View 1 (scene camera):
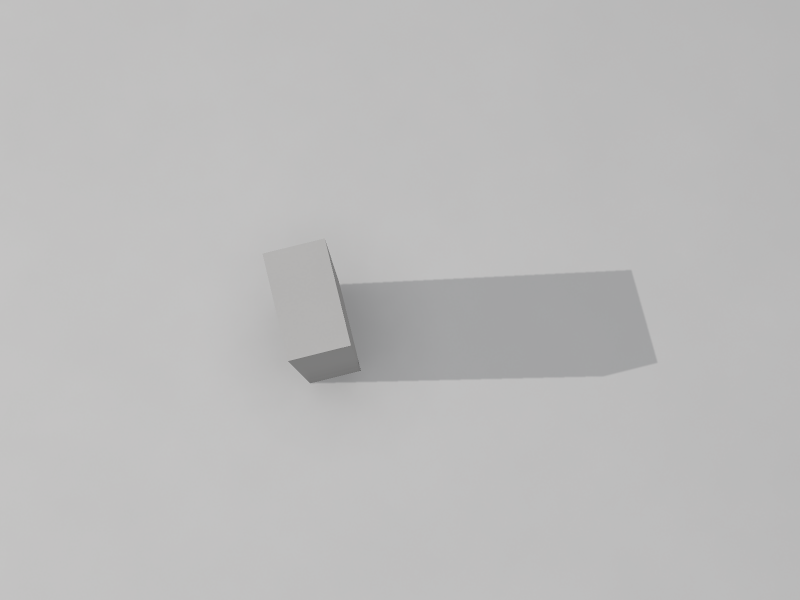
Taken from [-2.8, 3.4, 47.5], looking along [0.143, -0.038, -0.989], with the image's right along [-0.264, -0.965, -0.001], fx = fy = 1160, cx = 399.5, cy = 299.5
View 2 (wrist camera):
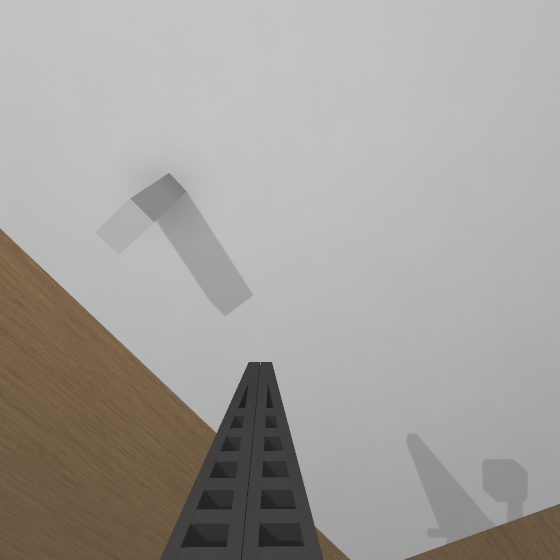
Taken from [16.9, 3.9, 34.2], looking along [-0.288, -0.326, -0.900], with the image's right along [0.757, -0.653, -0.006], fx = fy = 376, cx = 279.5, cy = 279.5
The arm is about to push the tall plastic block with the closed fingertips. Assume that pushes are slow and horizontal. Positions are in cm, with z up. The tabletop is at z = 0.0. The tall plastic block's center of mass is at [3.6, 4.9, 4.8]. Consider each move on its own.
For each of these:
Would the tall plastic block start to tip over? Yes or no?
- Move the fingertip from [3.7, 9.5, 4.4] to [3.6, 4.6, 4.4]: Yes
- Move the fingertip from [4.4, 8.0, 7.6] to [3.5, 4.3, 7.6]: Yes
